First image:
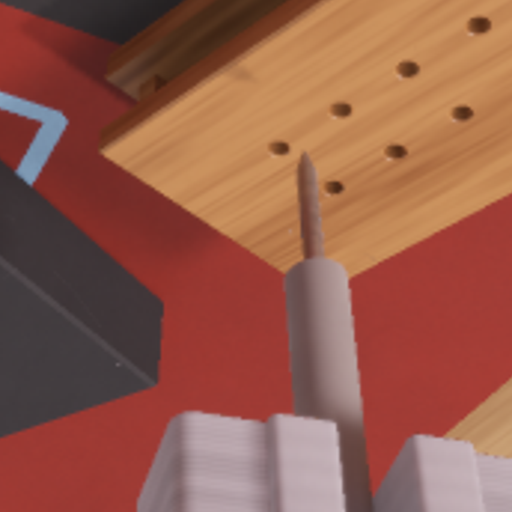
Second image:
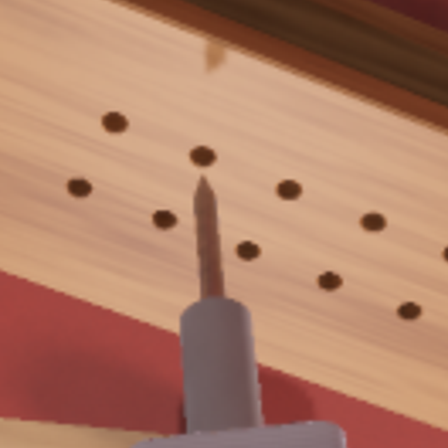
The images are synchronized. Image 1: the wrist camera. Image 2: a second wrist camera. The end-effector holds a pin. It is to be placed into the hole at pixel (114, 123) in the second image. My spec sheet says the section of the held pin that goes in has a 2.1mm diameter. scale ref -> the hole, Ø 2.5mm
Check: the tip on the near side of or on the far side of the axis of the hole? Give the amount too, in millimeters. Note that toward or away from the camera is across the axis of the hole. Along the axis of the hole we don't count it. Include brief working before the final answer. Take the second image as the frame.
The second image: tip at (202, 175), hole at (114, 123)
The first image: tip at (304, 151), hole at (278, 149)
Let g be the gap along the axis, d the offset away from the second image's camera, and s the offset to the right in the second image
s ≈ 8.8 mm
In the second image it looks 3.4 mm out along the axis: 0.64 g + 0.77 d - 0.03 s = 3.4
In the first image it looks 2.7 mm across the axis (right is positive): 0.88 d + 0.48 s = 2.7
Solving: g = 7.8 mm, d = -1.7 mm
So: Near side, 1.7 mm
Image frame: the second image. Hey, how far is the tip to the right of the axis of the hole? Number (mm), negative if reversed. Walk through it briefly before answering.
Tip at (202, 175), hole at (114, 123)
Gap along the axis ≈ 7.8 mm
Pushed straight in, it lands at (207, 121)
Its miss has a component of 92.8 px right
Scale that way ≈ 10.51 px/mm
Offset = 92.8 / 10.51 = 8.8 mm
So: +8.8
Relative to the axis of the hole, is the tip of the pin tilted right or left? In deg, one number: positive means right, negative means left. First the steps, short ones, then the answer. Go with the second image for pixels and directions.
Tip at (202, 175)
20 mm back along its center line: (216, 335)
If it were straight, that would be at (187, 332)
The difference has a component of 29.7 px right
At about 11.88 px/mm, that's 29.7 / 11.88 = 2.5 mm
Its back end leans asin(2.5 / 20) = 7° that way, so its tip points left
So: -7
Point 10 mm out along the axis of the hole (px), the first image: (276, 218)
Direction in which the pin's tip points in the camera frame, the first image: [-0.02, -0.75, 0.67]
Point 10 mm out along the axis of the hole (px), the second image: (103, 193)
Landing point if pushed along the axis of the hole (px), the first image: (304, 96)
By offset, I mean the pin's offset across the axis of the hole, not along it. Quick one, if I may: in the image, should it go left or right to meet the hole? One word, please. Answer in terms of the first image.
left
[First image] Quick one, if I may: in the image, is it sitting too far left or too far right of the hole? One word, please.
right
